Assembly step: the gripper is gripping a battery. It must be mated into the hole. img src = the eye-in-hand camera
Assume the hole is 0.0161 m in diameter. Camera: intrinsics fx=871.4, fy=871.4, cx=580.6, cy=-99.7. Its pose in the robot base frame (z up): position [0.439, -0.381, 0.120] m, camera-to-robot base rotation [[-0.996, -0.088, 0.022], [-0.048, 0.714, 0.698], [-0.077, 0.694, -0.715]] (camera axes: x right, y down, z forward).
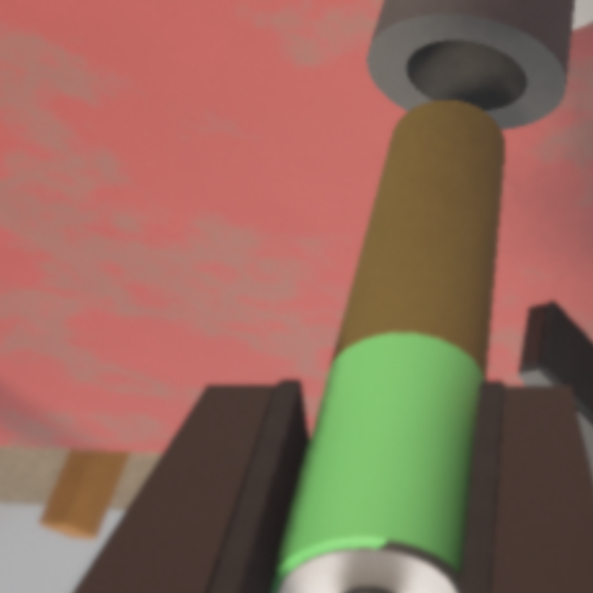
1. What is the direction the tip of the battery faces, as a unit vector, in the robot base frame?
[0.08, 0.35, -0.94]
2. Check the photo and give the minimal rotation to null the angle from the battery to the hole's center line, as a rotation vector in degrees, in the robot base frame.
[-20, 5, 0]
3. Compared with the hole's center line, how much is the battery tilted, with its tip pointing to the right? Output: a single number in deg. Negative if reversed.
-1
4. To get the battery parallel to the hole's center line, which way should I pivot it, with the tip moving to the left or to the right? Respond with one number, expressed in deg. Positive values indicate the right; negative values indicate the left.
1
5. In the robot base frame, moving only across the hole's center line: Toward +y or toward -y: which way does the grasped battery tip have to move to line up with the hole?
-y
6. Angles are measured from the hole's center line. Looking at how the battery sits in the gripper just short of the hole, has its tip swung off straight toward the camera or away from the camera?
Its tip has swung 21° away from the camera.
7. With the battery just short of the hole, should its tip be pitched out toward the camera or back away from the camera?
Out toward the camera
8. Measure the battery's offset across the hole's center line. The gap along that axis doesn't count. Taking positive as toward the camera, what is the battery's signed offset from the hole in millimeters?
-1 mm
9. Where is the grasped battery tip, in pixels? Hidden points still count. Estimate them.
(448, 144)
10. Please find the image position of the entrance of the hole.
(466, 77)
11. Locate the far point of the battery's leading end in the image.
(440, 188)
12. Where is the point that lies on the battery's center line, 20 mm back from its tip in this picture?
(426, 272)
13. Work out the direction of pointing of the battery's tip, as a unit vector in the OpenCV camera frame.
[-0.02, -0.41, 0.91]
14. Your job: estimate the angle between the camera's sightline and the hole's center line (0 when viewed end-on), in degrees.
57°
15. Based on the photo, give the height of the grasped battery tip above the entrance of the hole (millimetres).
9 mm
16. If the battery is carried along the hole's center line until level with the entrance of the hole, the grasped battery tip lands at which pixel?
(461, 81)
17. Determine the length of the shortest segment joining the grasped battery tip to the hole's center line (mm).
1 mm
